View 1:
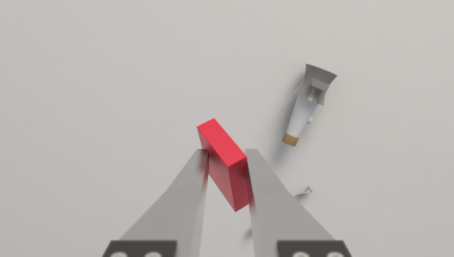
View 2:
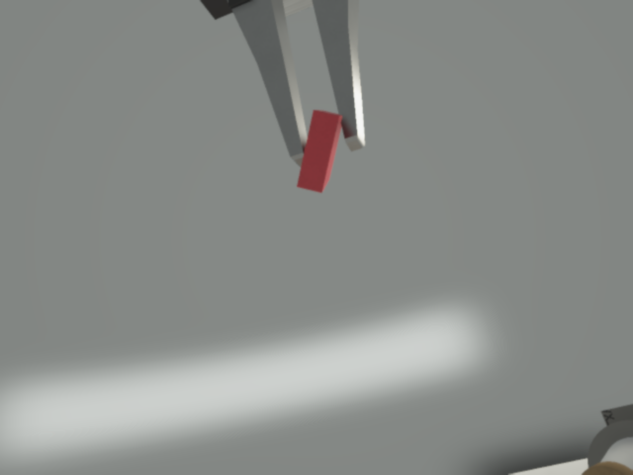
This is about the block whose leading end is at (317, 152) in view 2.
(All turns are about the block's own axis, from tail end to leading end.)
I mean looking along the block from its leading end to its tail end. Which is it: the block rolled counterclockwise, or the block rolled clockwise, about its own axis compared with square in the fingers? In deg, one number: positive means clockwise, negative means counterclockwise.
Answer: 31
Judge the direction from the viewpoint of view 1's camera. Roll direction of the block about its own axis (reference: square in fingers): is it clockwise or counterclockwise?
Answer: Counterclockwise
